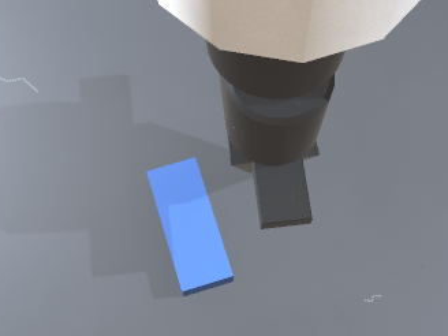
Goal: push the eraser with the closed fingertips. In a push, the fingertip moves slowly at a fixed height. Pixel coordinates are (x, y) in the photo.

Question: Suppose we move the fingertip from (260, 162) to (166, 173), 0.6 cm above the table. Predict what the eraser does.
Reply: It slides, and turns counterclockwise by about 30° (seen from above).
